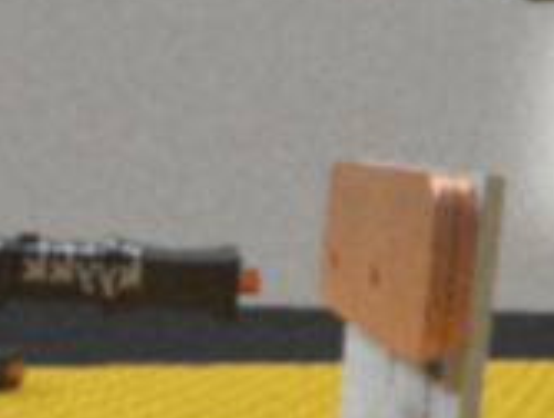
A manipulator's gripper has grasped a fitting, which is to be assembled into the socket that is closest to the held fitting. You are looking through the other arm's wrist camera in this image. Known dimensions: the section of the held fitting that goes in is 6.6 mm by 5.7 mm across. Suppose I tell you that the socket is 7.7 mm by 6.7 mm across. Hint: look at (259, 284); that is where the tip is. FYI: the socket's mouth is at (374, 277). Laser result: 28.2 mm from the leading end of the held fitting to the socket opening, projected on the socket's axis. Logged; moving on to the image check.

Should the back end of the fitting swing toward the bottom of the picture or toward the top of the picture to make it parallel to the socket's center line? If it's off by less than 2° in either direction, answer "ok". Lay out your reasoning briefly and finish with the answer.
Tip at (259, 284)
50 mm back along its center line: (28, 269)
If it were straight, that would be at (27, 270)
The difference has a component of 1.0 px toward the top of the picture
At about 4.52 px/mm, that's 1.0 / 4.52 = 0.2 mm
Its back end leans asin(0.2 / 50) = 0° that way
So: ok

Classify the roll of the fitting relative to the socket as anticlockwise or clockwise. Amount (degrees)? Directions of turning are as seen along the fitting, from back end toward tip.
Unclear from this view: somewhere between 50° clockwise and 5° anticlockwise. A closer look or another angle would help.

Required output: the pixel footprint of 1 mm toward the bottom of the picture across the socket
4.0

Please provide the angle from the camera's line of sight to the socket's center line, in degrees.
74

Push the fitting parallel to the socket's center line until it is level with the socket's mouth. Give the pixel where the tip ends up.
(373, 291)

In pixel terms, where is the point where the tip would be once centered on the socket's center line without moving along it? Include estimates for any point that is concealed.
(260, 269)
